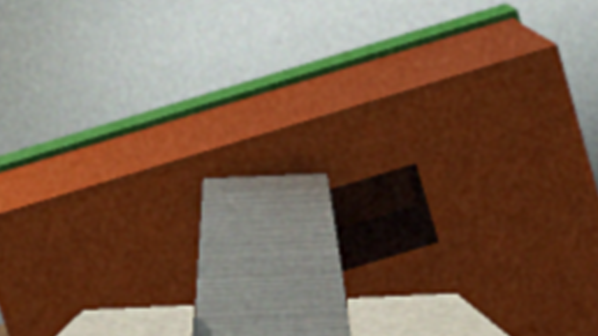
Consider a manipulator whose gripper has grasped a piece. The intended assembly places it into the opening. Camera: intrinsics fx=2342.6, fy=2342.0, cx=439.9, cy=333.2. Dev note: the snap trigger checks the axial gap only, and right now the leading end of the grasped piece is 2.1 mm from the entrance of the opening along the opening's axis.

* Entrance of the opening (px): (362, 222)
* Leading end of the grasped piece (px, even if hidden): (266, 208)
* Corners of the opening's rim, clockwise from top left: (284, 202), (416, 162), (439, 242), (309, 282)
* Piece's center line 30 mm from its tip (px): (271, 312)
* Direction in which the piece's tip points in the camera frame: [-0.08, -0.30, 0.95]
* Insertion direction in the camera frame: [-0.10, -0.21, 0.97]
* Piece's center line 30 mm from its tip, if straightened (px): (279, 273)
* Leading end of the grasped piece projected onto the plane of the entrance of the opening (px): (265, 204)
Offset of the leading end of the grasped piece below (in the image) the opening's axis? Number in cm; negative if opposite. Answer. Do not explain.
-0.17
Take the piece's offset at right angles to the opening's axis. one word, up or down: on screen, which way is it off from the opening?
up
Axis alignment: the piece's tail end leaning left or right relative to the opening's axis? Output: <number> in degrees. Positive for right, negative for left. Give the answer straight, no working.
-1
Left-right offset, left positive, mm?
8.2 mm
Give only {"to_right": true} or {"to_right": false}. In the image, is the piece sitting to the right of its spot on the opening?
{"to_right": false}
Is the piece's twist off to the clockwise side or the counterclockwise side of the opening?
clockwise
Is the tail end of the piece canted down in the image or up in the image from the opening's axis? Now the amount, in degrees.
Down, 5°
